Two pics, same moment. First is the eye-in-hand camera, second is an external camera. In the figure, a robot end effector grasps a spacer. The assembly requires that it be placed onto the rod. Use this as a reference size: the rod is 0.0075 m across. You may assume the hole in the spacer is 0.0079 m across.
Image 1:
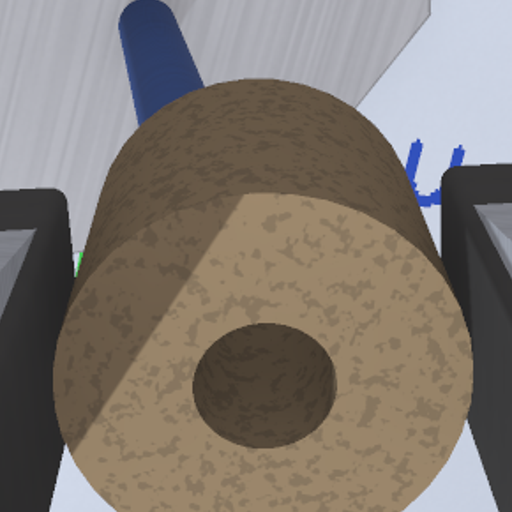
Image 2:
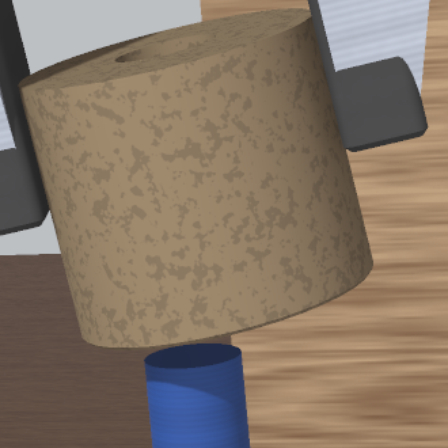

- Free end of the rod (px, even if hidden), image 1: x=209, y=222
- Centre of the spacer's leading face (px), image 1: x=257, y=228
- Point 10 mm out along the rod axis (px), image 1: x=228, y=283
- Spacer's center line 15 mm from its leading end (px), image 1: x=262, y=337
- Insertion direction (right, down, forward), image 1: [-0.20, -0.28, 0.94]
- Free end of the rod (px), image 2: x=192, y=355
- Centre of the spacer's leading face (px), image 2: x=228, y=301
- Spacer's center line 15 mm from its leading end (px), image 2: x=181, y=113
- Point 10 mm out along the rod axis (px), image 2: x=180, y=227
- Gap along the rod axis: 3.8 mm
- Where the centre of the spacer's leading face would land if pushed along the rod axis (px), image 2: x=232, y=349
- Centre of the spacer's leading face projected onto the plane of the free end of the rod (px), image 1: x=248, y=207
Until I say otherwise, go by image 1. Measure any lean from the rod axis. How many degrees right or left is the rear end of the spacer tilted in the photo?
8° left.
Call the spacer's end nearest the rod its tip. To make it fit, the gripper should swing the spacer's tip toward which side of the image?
Left
